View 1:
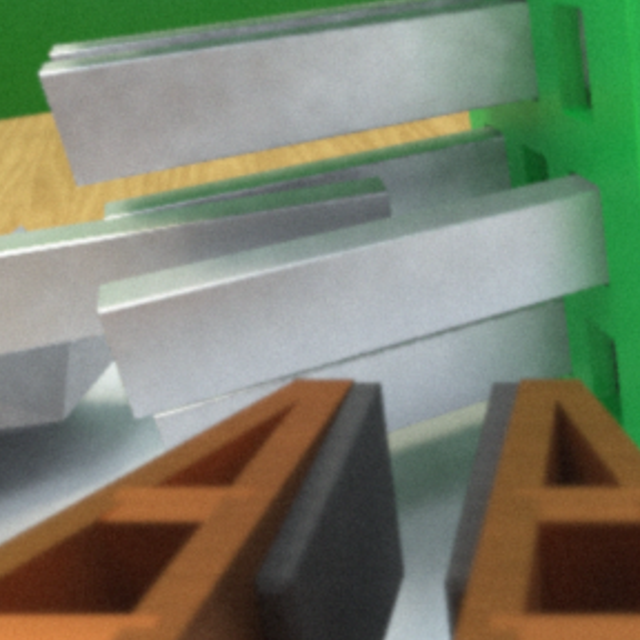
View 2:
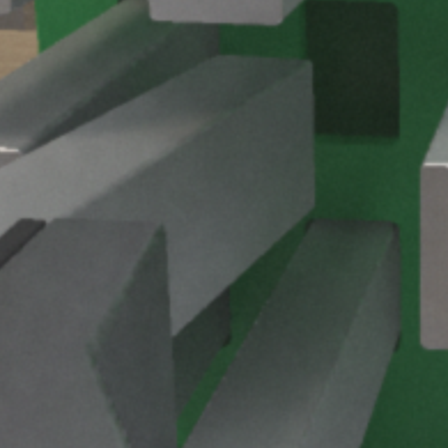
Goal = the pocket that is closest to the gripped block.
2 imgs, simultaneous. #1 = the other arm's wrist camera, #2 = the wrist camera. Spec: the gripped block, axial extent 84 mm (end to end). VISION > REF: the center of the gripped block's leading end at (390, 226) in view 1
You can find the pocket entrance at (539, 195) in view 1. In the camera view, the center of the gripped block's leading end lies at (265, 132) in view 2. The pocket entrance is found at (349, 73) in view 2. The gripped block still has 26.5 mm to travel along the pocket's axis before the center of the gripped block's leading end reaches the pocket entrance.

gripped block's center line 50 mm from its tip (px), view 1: (72, 282)
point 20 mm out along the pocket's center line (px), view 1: (433, 221)
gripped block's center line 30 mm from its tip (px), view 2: (166, 202)
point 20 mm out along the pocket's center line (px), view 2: (322, 112)
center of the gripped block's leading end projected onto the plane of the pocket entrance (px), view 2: (308, 79)
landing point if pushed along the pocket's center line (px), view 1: (529, 193)

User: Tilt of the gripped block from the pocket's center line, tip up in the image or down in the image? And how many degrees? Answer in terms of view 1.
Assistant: down, 3.5°

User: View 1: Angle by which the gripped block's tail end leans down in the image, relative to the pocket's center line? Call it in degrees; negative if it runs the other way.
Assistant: -3.5

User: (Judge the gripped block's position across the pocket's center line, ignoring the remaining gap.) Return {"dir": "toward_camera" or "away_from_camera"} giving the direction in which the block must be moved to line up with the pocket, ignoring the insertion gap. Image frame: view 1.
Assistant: {"dir": "toward_camera"}

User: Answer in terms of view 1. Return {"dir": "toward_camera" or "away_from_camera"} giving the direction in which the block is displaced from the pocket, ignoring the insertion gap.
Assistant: {"dir": "away_from_camera"}

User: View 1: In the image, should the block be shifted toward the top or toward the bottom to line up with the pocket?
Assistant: Toward the bottom

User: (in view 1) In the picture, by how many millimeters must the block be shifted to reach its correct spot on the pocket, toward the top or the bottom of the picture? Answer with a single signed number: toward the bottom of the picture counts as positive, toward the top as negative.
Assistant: +0.8 mm

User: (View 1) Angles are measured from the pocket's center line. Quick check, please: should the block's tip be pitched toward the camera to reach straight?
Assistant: No

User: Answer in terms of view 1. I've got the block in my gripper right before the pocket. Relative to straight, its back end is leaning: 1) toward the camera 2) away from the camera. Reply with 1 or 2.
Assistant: 2

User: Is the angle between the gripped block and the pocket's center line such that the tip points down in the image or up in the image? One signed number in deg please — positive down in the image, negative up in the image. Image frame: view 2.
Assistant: +1.9

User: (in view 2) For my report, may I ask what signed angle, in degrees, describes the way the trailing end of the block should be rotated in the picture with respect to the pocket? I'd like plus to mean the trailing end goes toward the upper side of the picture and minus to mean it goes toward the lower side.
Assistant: -1.9°

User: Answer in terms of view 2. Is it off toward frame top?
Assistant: No
